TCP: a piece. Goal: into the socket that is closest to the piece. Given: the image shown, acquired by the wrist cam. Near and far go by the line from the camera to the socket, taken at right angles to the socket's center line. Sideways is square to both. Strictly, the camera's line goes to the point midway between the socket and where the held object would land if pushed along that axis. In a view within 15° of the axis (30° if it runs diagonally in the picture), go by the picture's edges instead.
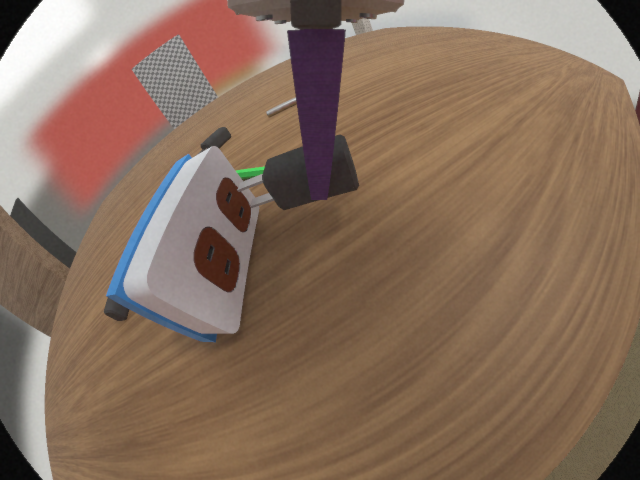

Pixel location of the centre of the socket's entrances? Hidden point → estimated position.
(235, 204)
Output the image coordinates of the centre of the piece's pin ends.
(245, 195)
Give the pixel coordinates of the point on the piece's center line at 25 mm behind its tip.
(286, 181)
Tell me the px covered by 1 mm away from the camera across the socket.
1.0
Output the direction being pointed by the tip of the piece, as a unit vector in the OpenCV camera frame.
[-0.94, 0.22, 0.26]
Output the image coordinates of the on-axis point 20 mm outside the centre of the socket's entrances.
(265, 193)
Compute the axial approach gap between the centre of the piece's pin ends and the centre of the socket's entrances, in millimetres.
8
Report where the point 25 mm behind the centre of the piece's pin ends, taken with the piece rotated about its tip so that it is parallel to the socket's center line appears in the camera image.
(286, 181)
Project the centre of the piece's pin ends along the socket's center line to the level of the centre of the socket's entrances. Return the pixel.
(233, 200)
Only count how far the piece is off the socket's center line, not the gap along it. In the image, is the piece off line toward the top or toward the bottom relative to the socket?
Toward the top
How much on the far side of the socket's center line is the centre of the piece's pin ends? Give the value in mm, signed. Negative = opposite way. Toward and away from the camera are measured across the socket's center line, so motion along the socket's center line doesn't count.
-1
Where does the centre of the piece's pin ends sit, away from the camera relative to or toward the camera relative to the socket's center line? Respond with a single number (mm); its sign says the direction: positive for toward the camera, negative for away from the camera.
1
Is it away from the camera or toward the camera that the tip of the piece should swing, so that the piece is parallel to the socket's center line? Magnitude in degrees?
0°
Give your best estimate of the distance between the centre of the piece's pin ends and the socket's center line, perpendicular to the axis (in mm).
3
